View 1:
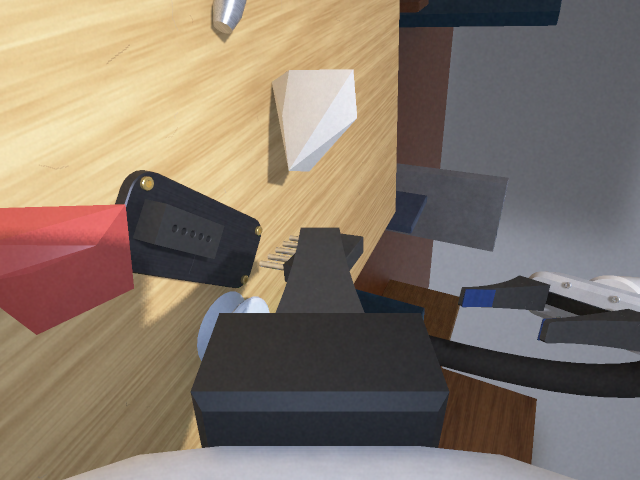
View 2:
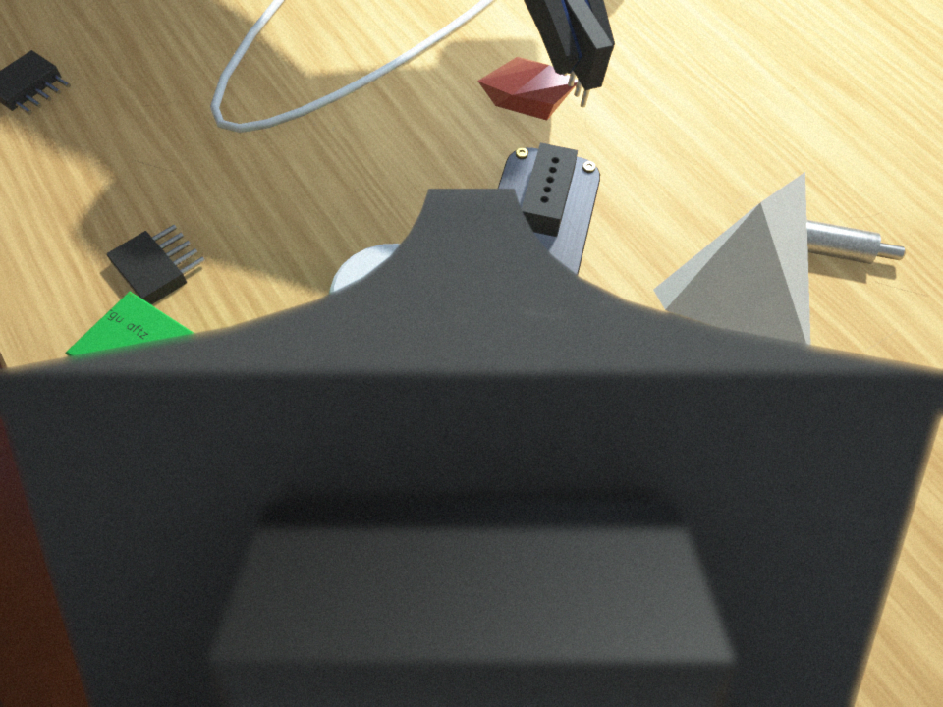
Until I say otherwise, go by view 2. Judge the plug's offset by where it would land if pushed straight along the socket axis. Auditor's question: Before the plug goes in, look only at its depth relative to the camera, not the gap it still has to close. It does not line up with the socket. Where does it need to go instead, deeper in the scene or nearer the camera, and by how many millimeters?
Nearer the camera, 6 mm

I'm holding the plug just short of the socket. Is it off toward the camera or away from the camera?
It's off away from the camera.

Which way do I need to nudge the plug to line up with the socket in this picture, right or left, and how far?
Left, 2 mm

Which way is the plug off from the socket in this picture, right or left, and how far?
Right, 2 mm

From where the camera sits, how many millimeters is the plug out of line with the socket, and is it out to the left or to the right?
2 mm, to the right

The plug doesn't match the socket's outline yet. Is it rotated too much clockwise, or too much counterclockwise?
It's rotated too much counterclockwise.

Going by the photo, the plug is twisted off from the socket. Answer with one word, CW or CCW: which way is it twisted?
CCW

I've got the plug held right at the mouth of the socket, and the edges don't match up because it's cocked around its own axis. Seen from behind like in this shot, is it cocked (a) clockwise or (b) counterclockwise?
b

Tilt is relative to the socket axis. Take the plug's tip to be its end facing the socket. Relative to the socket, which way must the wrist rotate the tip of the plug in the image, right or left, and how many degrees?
Right, 4 degrees

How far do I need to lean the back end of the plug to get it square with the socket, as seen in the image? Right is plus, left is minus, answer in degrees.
-4°
